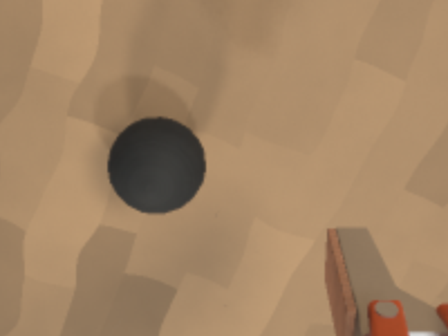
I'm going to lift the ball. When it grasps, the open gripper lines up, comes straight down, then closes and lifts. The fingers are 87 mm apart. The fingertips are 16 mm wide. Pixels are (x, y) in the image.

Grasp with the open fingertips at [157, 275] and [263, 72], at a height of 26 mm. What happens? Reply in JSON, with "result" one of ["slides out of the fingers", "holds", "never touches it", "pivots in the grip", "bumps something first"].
{"result": "slides out of the fingers"}
